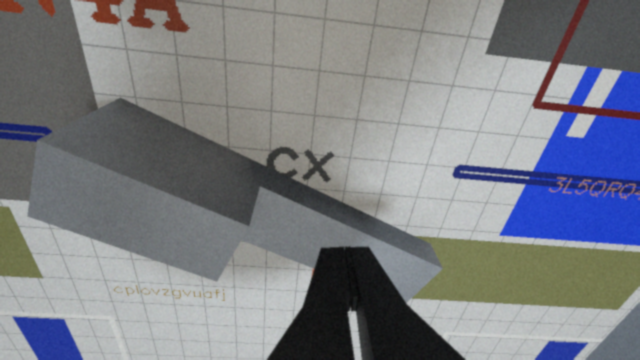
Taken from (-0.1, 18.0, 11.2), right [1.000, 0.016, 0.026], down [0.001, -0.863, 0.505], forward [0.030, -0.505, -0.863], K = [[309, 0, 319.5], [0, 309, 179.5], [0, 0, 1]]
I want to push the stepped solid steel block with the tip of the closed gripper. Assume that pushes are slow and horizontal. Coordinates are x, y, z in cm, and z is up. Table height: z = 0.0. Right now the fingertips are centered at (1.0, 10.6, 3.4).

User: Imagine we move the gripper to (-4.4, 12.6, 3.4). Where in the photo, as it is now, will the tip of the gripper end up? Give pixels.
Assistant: (170, 207)

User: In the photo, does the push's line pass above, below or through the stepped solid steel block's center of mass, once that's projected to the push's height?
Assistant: Above it

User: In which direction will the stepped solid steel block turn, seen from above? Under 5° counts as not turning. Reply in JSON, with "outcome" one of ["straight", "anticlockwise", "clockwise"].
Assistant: {"outcome": "anticlockwise"}

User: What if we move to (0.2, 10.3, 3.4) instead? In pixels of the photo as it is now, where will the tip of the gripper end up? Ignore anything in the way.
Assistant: (319, 261)
